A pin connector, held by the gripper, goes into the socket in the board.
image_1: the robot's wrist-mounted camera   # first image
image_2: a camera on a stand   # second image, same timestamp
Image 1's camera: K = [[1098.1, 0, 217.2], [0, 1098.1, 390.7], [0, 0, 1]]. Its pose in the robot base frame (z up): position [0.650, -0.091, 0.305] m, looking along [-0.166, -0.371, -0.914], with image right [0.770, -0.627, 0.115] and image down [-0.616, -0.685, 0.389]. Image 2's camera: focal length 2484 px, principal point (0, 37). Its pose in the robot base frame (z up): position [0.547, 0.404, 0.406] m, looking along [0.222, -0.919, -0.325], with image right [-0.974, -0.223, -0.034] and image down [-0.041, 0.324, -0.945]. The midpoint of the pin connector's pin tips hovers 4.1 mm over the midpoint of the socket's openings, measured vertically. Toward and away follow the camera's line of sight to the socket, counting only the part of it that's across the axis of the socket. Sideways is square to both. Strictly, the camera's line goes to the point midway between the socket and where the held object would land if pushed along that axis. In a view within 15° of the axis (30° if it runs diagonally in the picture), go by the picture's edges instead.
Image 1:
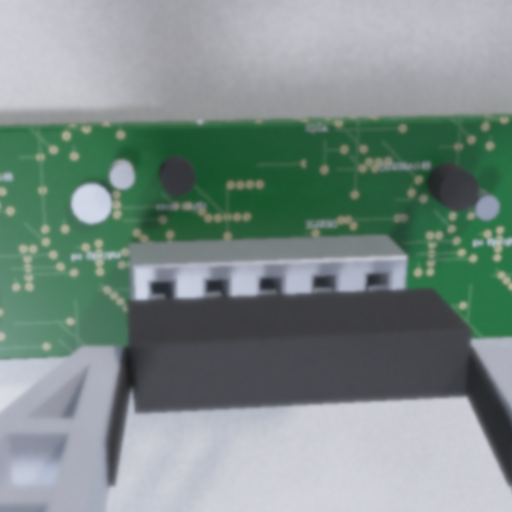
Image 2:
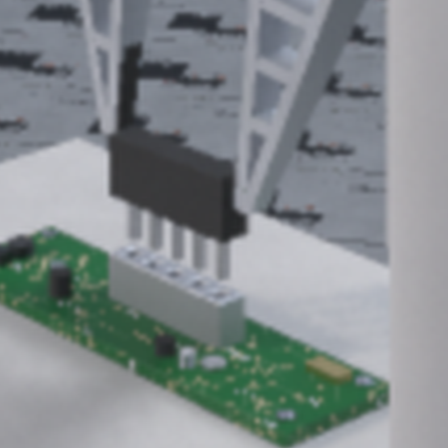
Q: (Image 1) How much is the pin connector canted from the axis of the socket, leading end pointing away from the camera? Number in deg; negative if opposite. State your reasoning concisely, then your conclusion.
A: Leading end at (267, 298)
20 mm back along its center line: (292, 348)
If it were straight, that would be at (292, 347)
The difference has a component of 1.0 px farther from the camera
At about 7.24 px/mm, that's 1.0 / 7.24 = 0.1 mm
Its rear end leans asin(0.1 / 20) = 0° that way
=> 0
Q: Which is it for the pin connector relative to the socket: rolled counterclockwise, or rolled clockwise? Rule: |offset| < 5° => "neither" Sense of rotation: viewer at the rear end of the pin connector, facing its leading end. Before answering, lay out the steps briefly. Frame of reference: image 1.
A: Across its leading end, its midline runs from (147, 302) to (384, 293)
Matched to the socket, that would run from (147, 302) to (384, 293)
So it's rolled about 0°
=> neither
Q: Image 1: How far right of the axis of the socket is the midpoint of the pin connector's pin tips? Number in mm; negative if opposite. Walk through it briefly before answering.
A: Leading end at (267, 298), socket at (271, 289)
Gap along the axis ≈ 4.1 mm
Pushed straight in, it lands at (263, 289)
Its miss has a component of 7.4 px left
Scale that way ≈ 6.83 px/mm
Offset = 7.4 / 6.83 = 1.1 mm
=> -1.1
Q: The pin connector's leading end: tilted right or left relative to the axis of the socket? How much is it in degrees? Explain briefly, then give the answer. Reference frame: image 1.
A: Leading end at (267, 298)
20 mm back along its center line: (292, 348)
If it were straight, that would be at (292, 347)
The difference has a component of 0.2 px right
At about 7.91 px/mm, that's 0.2 / 7.91 = 0.0 mm
Its rear end leans asin(0.0 / 20) = 0° that way
=> 0°
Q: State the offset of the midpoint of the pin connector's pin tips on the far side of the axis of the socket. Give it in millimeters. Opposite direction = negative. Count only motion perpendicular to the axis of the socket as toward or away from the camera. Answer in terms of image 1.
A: -0.7
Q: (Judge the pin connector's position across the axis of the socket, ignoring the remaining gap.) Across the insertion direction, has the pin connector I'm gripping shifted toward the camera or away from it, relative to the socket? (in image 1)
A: It has shifted toward the camera.
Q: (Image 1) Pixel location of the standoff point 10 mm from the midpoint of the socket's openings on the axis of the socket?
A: (283, 311)
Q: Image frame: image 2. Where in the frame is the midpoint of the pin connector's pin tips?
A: (178, 258)
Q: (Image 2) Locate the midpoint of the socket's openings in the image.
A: (175, 272)
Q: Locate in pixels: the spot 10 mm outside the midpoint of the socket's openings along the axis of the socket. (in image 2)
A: (174, 234)
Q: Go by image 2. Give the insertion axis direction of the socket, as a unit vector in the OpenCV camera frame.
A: [0.03, 0.95, 0.33]
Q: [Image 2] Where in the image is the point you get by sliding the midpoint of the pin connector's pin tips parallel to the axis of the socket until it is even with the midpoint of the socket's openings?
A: (178, 273)
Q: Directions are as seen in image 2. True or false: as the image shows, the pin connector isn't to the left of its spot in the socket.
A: True
